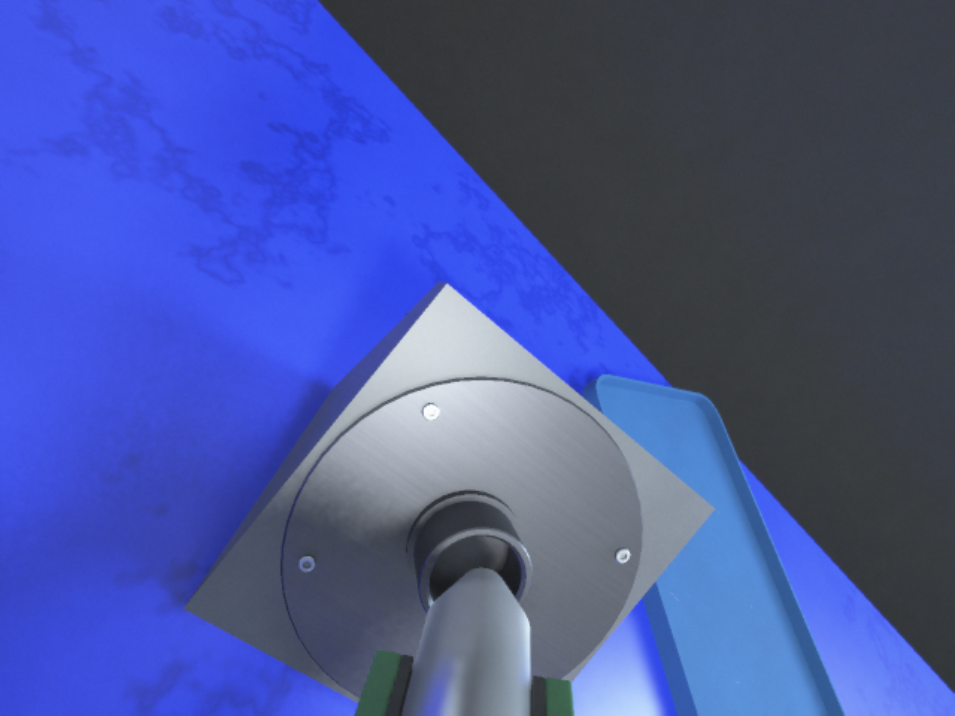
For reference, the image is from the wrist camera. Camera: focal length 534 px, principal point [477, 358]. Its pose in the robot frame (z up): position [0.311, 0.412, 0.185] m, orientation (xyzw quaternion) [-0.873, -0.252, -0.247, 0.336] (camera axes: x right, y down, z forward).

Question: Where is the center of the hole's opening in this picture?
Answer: [477, 582]
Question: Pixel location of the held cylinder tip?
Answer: [482, 585]
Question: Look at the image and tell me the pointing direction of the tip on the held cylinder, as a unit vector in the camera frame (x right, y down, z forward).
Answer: [0.10, -0.29, 0.95]
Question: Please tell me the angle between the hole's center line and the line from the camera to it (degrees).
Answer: 35 degrees
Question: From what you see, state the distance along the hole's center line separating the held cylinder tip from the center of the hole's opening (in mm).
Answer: 1.9 mm
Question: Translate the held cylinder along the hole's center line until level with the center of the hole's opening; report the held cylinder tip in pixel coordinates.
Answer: [481, 581]
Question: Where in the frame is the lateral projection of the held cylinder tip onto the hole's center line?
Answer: [478, 586]
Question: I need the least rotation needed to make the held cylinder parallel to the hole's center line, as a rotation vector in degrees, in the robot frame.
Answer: [-16, 6, 6]
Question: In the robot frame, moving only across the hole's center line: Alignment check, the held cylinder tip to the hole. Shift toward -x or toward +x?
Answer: -x
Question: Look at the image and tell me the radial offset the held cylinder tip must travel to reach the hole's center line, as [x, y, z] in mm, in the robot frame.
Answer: [-1.0, -0.5, -0.6]
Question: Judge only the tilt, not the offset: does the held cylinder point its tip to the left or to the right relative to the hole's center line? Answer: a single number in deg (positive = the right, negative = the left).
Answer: 18
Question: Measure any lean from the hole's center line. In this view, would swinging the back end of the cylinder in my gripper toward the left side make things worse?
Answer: Yes
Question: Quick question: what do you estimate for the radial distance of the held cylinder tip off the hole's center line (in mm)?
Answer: 1.2 mm
